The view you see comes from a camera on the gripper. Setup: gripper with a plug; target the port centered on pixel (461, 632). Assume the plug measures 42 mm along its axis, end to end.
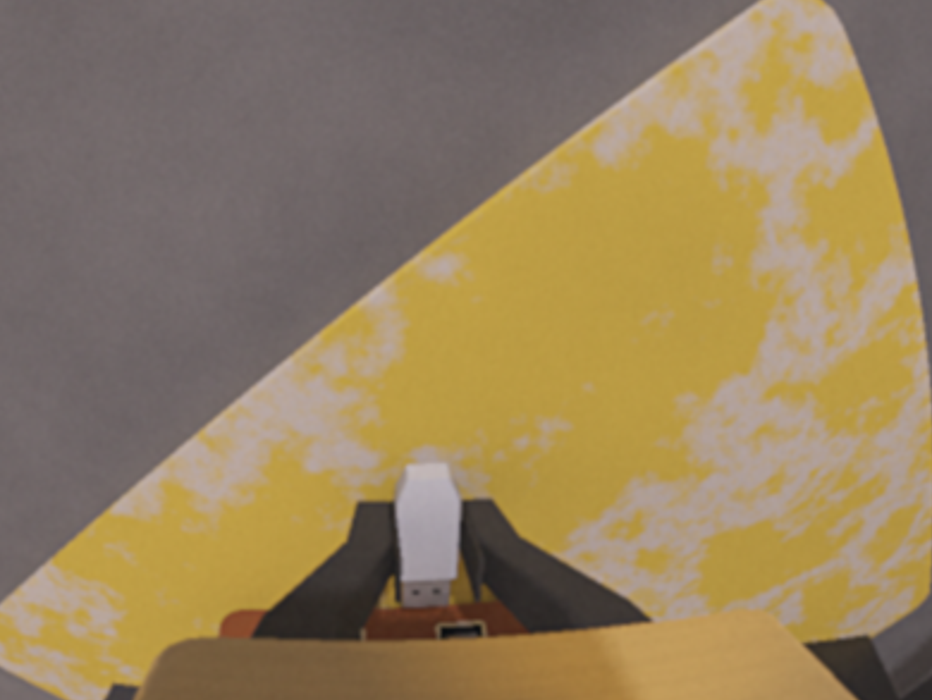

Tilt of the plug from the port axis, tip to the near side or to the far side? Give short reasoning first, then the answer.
Tip at (425,600)
30 mm back along its center line: (427,513)
If it were straight, that would be at (427,529)
The difference has a component of 16.3 px to the far side
At about 3.29 px/mm, that's 16.3 / 3.29 = 5.0 mm
Its back end leans asin(5.0 / 30) = 10° that way, so its tip points to the near side
Final answer: Near side

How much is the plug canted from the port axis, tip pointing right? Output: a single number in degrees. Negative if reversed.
1

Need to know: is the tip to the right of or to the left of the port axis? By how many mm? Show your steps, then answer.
Tip at (425,600), port at (461,632)
Gap along the axis ≈ 18.5 mm
Pushed straight in, it lands at (424,635)
Its miss has a component of 36.8 px left
Scale that way ≈ 3.48 px/mm
Offset = 36.8 / 3.48 = 10.6 mm
Final answer: 10.6 mm left

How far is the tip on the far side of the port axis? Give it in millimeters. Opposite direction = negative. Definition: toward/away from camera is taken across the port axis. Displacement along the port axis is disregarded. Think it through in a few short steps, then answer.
Tip at (425,600), port at (461,632)
Gap along the axis ≈ 18.5 mm
Pushed straight in, it lands at (424,635)
Its miss has a component of 5.1 px to the near side
Scale that way ≈ 2.95 px/mm
Offset = 5.1 / 2.95 = 1.7 mm
Final answer: -1.7

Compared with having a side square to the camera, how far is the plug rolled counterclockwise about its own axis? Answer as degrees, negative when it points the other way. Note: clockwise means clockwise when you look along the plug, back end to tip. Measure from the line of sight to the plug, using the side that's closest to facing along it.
5
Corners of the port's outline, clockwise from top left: (438,626), (481,623), (483,638), (440,641)
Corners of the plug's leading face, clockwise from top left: (402,595), (447,593), (448,605), (402,607)
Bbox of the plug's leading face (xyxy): [402, 593, 448, 607]
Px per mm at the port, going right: 3.5
